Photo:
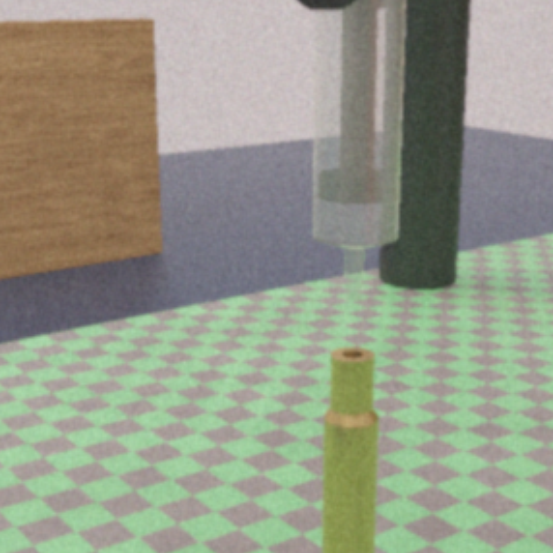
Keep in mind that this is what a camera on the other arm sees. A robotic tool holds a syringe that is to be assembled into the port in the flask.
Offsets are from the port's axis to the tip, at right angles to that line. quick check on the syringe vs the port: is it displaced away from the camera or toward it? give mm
away from the camera, 4.7 mm
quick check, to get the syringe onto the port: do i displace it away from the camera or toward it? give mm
toward the camera, 4.7 mm
